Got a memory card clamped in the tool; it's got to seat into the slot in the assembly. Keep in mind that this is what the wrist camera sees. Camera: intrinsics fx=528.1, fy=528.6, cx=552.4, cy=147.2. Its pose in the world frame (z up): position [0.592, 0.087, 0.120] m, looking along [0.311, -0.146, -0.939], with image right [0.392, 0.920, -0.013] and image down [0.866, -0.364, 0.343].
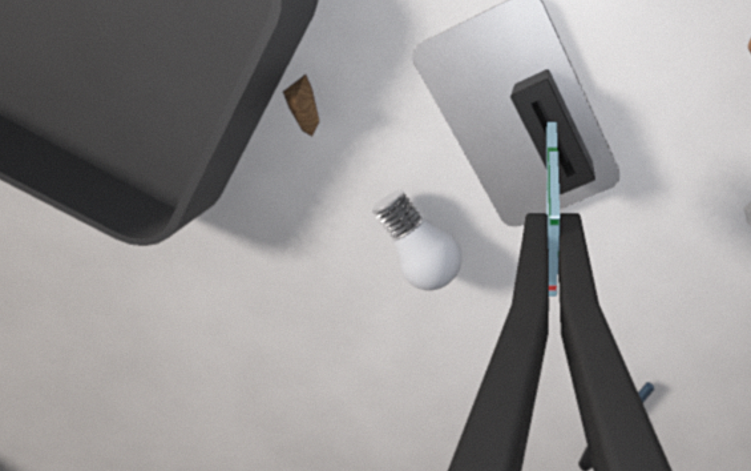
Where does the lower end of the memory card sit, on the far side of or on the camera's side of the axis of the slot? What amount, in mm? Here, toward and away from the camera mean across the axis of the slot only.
1 mm to the camera's side
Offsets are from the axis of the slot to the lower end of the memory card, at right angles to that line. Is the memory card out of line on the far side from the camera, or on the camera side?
On the camera side, 1 mm.
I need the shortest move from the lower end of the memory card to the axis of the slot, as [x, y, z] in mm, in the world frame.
[1.1, 0.1, 0.0]
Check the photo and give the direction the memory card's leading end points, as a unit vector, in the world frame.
[-0.28, 0.09, -0.96]
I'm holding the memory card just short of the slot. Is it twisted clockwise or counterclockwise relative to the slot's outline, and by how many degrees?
Clockwise, 26 degrees.
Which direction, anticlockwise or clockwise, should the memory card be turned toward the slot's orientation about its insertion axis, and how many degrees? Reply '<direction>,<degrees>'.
anticlockwise,26
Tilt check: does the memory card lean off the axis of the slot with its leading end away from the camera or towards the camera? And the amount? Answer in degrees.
17° towards
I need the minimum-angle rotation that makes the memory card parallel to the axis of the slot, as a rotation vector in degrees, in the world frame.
[-5, -16, 0]
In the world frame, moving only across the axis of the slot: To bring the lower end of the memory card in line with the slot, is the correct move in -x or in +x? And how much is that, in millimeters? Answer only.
1 mm +x
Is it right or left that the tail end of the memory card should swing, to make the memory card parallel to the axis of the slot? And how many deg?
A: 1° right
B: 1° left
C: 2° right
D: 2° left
D
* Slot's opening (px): (553, 139)
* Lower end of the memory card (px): (551, 161)
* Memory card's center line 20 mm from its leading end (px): (552, 217)
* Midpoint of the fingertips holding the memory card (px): (552, 231)
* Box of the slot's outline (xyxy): [530, 99, 576, 177]
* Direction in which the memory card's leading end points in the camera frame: [-0.02, -0.60, 0.80]
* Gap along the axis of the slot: 20 mm
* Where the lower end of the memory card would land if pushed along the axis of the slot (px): (552, 136)
